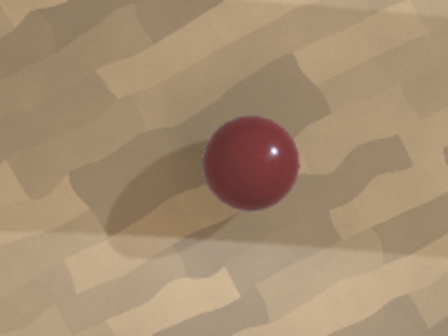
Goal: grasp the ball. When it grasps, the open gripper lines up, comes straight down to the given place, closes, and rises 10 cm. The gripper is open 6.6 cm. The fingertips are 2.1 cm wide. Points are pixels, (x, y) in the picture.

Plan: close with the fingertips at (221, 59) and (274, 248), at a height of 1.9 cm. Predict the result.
It's held firmly, and lifts cleanly.
